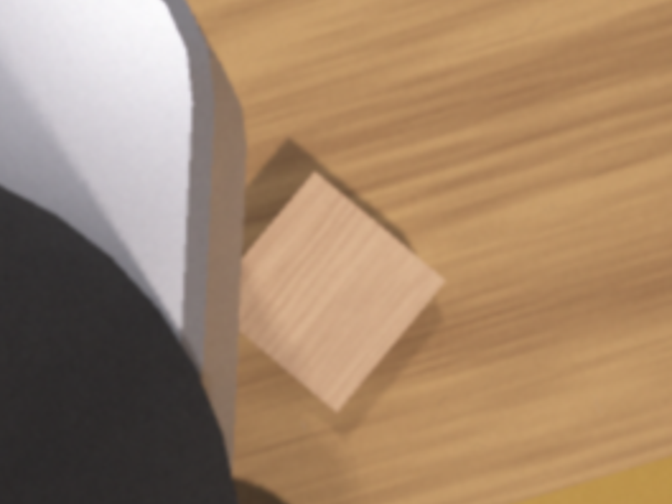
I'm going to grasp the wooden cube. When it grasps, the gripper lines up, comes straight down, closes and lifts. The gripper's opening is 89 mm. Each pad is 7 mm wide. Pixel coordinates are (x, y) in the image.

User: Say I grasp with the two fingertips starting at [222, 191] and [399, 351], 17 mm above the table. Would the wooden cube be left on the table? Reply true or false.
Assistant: false
